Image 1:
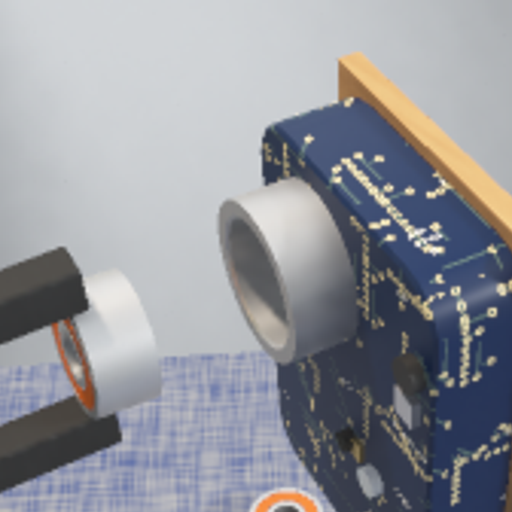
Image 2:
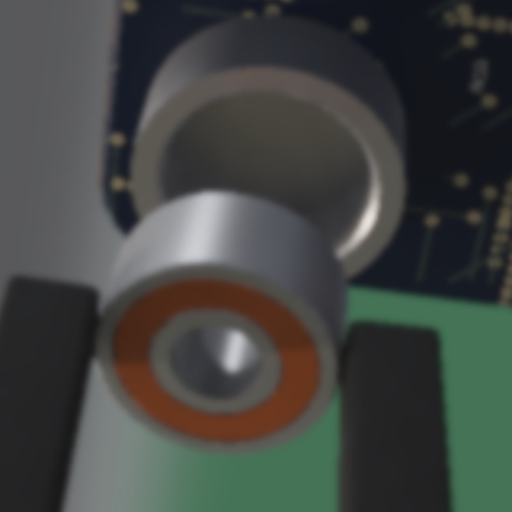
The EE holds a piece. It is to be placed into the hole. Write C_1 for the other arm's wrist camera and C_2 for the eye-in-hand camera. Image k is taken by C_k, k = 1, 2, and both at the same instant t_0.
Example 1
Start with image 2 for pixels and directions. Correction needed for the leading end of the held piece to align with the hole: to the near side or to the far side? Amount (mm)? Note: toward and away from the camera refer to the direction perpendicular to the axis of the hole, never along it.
3.8 mm to the far side
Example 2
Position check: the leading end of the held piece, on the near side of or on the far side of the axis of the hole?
Near side
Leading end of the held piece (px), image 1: (134, 334)
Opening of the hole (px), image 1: (255, 283)
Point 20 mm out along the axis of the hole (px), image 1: (163, 317)
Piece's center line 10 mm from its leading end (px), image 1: (85, 350)
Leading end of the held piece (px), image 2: (232, 291)
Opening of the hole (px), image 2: (266, 187)
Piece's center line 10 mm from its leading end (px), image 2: (219, 347)
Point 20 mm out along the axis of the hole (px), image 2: (253, 282)
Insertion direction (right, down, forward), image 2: [0.01, -0.41, 0.91]
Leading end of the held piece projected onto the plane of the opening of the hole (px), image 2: (252, 159)
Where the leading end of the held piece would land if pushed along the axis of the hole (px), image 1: (263, 285)
